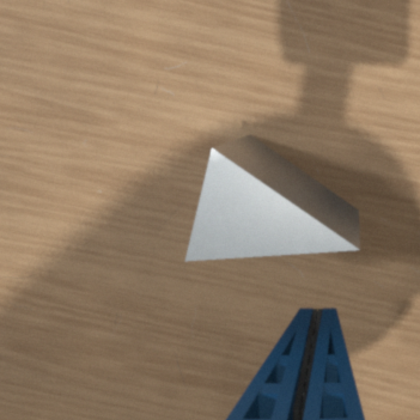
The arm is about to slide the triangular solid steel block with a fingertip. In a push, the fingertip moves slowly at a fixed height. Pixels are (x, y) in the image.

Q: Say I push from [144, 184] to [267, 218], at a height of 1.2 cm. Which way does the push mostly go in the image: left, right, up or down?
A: right

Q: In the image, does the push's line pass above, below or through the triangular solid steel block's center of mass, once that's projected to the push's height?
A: Below it

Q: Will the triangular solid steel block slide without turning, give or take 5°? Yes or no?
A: No
